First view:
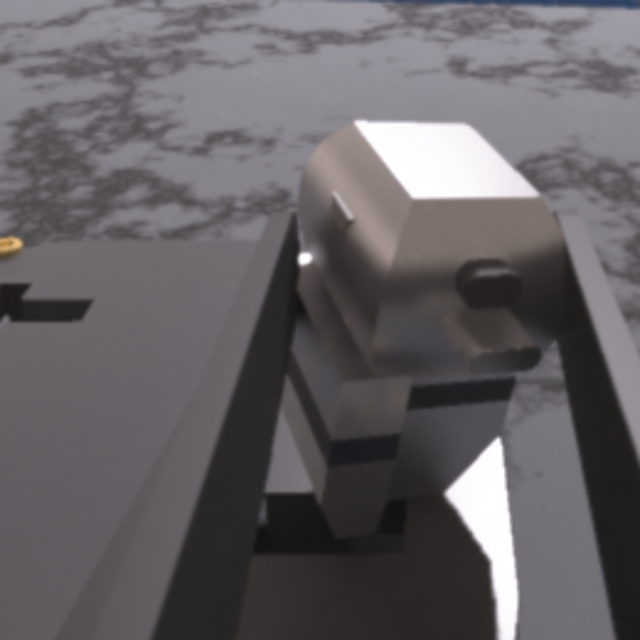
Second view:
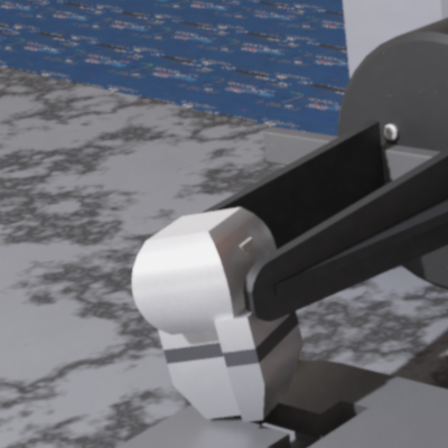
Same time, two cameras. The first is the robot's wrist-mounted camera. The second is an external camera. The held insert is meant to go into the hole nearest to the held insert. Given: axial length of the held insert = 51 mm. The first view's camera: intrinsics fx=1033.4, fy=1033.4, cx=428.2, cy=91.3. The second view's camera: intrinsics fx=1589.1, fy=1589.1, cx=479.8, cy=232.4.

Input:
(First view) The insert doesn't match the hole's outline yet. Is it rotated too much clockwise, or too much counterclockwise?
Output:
It's rotated too much counterclockwise.
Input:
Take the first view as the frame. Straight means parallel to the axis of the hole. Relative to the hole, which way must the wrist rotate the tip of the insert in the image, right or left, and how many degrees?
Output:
Right, 10.3 degrees
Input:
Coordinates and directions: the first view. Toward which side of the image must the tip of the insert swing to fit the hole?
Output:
Right
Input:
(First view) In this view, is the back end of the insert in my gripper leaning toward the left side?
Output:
No
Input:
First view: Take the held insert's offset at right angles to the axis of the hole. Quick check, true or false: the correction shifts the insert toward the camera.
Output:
True
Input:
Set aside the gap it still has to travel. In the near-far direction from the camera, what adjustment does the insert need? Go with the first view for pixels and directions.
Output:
Move it nearer the camera.
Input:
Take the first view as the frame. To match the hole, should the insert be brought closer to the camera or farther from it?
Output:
Closer
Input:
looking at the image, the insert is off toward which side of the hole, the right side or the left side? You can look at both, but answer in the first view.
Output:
the right side
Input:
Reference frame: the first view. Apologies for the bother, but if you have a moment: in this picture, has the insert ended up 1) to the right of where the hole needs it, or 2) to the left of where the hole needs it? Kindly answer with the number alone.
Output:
1
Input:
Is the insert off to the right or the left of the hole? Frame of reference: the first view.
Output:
It's off to the right.
